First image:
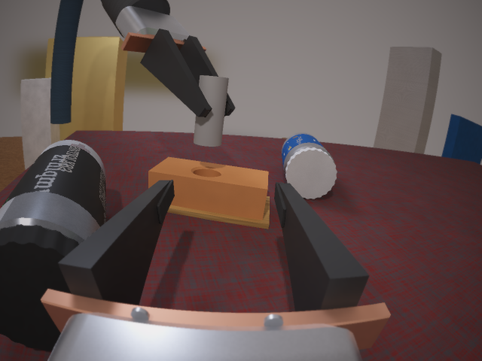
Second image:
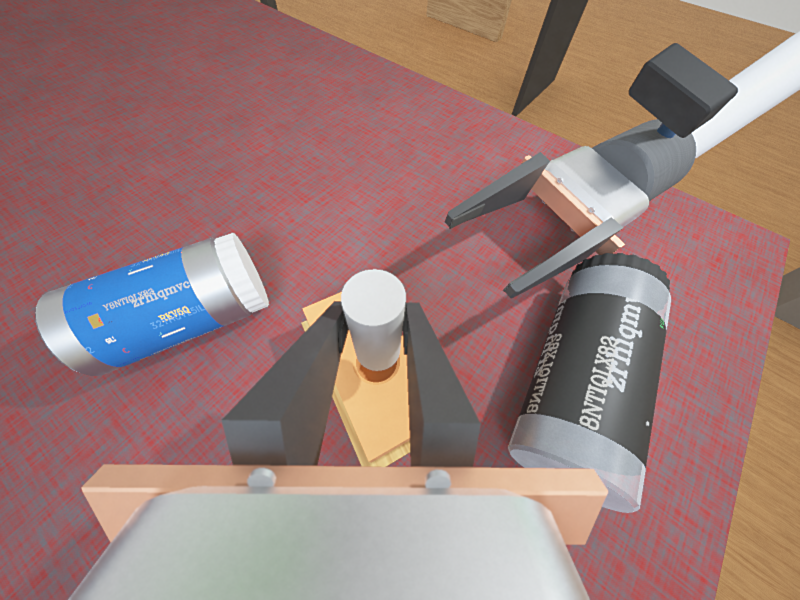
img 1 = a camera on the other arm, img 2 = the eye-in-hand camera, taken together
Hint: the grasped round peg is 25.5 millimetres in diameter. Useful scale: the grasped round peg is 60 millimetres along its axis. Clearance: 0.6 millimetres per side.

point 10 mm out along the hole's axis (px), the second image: [375, 355]
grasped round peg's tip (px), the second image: [377, 348]
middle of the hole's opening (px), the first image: [207, 171]
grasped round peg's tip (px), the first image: [207, 143]
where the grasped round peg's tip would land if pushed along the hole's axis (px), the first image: [204, 171]
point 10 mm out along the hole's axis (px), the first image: [208, 161]
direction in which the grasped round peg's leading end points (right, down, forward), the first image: [-0.12, 0.94, 0.33]
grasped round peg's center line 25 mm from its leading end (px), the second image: [376, 331]
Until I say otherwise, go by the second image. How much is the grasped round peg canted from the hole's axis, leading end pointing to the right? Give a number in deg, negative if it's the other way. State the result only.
0.0
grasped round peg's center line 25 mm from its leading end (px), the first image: [210, 116]
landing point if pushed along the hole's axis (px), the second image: [378, 363]
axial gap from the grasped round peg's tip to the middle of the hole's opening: 27.1 mm
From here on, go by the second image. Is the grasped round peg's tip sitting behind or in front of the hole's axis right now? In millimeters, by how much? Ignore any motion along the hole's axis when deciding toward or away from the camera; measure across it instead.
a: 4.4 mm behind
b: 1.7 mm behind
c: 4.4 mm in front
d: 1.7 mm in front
d
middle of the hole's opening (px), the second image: [376, 360]
